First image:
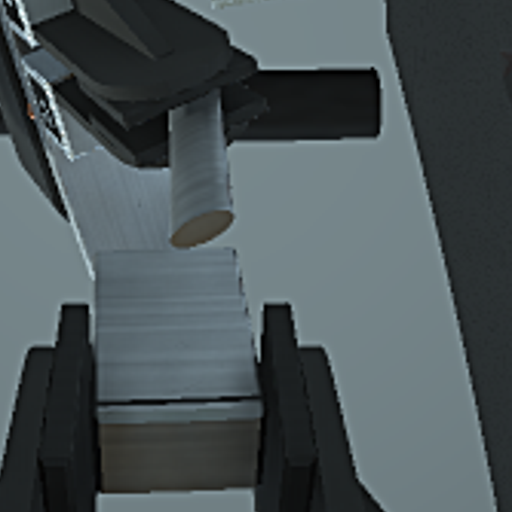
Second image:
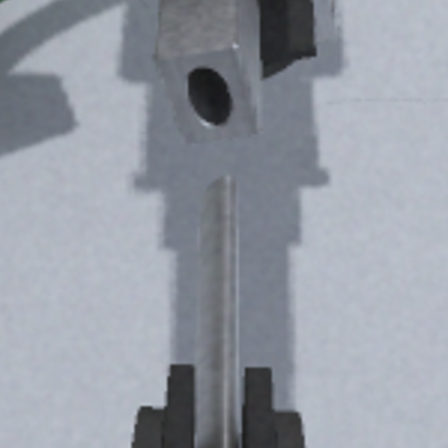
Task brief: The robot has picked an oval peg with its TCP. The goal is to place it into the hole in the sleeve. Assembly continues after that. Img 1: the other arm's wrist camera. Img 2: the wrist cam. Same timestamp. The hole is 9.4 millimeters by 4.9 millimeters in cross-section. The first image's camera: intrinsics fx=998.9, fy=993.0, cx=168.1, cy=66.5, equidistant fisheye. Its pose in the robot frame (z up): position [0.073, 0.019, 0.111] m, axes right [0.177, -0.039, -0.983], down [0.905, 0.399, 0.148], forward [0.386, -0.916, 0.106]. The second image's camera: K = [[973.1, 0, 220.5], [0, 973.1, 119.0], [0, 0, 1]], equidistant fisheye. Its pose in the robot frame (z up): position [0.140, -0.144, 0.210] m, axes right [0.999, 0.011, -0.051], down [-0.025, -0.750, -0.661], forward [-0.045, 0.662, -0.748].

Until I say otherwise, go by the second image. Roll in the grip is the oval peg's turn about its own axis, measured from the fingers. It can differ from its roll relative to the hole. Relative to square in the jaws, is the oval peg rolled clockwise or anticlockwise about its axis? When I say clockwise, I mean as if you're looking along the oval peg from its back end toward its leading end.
Clockwise
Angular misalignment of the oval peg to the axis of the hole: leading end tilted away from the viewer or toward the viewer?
Toward
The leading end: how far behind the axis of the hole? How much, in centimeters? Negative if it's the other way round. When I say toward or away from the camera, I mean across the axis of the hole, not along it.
0.5
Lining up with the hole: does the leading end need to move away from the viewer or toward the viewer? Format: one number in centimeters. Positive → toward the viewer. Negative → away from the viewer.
0.5
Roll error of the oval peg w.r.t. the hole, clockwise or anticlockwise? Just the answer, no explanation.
Clockwise
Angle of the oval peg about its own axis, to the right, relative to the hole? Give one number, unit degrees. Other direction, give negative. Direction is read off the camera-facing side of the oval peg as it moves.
31
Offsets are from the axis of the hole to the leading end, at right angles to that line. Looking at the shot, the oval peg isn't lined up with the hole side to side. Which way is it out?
Right
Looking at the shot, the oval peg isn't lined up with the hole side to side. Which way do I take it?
Left
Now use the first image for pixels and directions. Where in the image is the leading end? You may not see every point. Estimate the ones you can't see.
(202, 229)
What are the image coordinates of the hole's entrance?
(165, 286)
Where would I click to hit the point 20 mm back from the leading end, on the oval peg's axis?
(197, 150)
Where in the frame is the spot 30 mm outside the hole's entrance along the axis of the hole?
(154, 155)
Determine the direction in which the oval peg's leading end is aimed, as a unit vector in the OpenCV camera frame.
[0.00, 0.39, -0.92]
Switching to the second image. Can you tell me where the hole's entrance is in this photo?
(209, 98)
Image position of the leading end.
(218, 198)
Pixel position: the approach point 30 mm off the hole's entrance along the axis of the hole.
(202, 305)
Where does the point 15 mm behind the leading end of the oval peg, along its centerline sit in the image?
(217, 309)
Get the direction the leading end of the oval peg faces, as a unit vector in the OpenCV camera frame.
[0.01, -0.72, 0.69]
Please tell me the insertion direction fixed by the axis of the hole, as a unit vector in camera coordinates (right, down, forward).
[0.02, -0.69, 0.73]
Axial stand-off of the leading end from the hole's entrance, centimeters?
1.2 cm
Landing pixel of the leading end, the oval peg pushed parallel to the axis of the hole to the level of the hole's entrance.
(220, 126)
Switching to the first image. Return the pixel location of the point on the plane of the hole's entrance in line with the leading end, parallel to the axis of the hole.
(210, 286)
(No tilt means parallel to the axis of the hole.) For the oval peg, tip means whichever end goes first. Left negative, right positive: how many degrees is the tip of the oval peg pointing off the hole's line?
-3°
